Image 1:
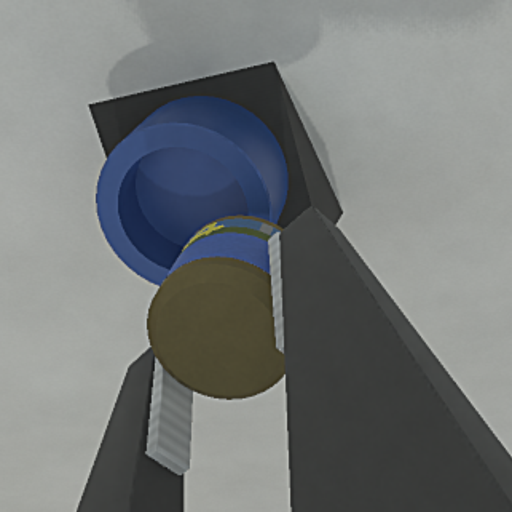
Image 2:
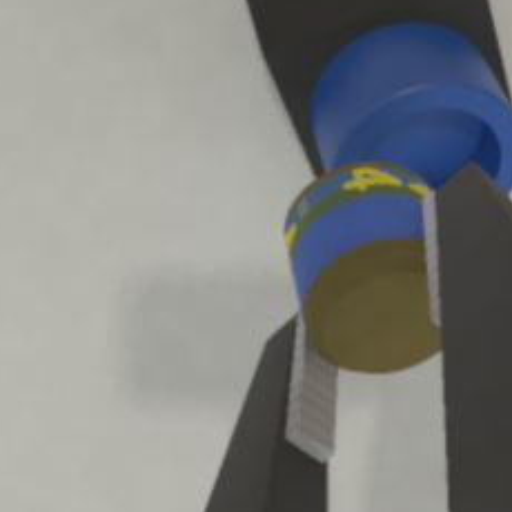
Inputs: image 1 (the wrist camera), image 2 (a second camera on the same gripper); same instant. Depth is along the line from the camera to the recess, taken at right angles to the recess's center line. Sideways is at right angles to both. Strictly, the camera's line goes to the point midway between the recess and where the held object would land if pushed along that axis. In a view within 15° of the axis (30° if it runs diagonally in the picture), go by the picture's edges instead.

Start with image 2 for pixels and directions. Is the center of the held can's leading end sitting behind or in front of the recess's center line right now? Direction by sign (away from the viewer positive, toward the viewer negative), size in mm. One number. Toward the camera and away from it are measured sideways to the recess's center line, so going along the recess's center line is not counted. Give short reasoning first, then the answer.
Image 2: leading end at (358, 215), recess at (430, 170)
Image 1: leading end at (248, 274), recess at (182, 211)
Let g be the gap along the axis, d the offset away from image 2's camera, and s the offset to the right in image 2
s ≈ -13.3 mm
In image 2 it looks 2.0 mm out along the axis: 0.65 g + 0.76 d + 0.05 s = 2.0
In image 1 it looks 2.3 mm out along the axis: 0.44 g - 0.58 d + 0.69 s = 2.3
Solving: g = 14.4 mm, d = -8.8 mm
Answer: -8.8
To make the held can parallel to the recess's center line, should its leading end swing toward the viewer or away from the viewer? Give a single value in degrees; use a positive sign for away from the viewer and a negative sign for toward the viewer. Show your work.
If it were straight, the held can would be seen about 41° from end-on
It's seen about 41° from end-on
Its back end leans 41 - 41 = 0°
Answer: 0
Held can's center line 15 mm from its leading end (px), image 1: (230, 314)
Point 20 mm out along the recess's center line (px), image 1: (152, 254)
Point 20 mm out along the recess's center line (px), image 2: (463, 247)
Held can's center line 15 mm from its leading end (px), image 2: (380, 282)
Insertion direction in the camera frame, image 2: [-0.26, -0.63, 0.73]
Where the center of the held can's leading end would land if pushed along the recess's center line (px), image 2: (340, 159)
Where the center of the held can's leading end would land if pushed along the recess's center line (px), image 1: (262, 241)
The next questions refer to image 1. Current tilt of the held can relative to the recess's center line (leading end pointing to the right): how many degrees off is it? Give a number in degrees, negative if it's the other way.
0
